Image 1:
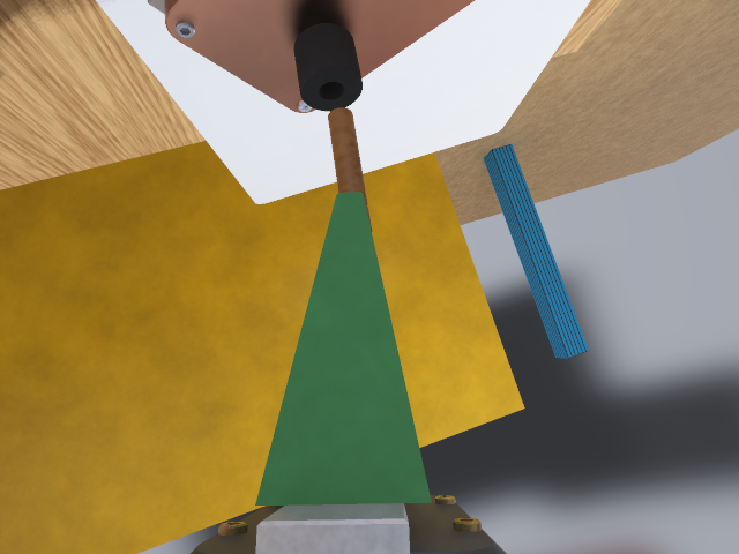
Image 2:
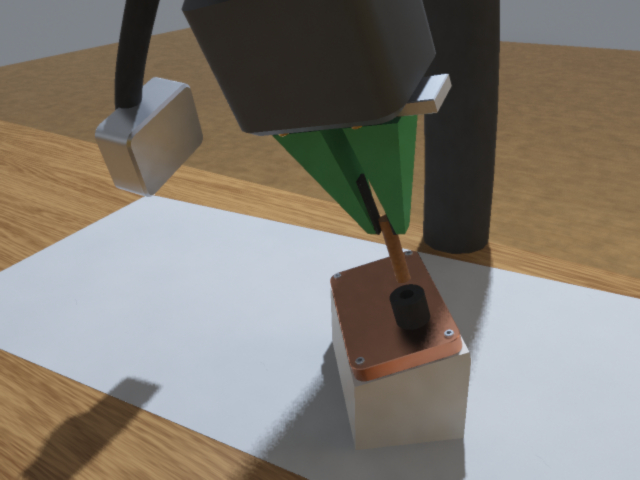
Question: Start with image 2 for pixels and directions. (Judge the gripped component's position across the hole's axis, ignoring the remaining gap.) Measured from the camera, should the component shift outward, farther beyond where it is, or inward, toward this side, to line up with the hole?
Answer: Inward
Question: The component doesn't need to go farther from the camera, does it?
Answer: No, it doesn't.
